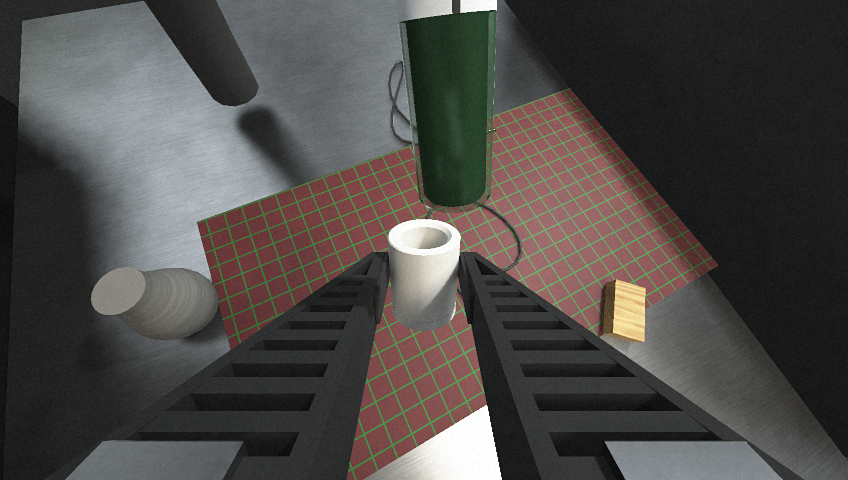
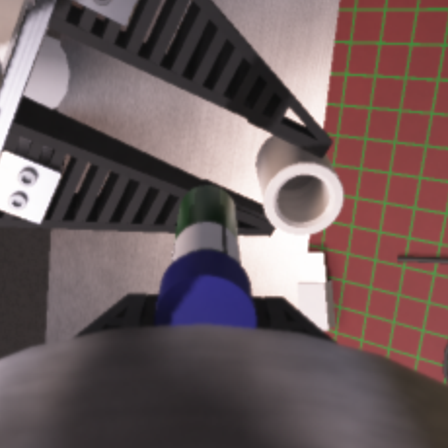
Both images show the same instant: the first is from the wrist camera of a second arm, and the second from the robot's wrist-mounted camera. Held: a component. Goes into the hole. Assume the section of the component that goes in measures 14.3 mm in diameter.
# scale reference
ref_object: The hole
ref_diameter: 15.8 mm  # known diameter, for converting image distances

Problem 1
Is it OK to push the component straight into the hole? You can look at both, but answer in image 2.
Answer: No. Swing the component's back end 7 deg away from the camera, pivoting on its leading end. Move the component 26 mm right and 15 mm away from the camera. Then guide it straight in.
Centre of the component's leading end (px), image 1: (454,197)
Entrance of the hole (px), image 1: (424,234)
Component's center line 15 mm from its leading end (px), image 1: (451,119)
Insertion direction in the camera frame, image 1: [0.00, 0.87, 0.50]
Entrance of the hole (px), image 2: (303,200)
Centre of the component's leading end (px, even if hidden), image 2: (207,211)
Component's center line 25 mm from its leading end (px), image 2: (206,246)
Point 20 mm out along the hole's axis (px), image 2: (314,231)
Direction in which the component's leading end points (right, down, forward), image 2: [0.02, -0.41, 0.91]
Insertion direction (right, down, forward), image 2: [0.00, -0.51, 0.86]
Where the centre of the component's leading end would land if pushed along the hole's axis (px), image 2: (206,174)
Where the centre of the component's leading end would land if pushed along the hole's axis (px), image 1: (449,293)
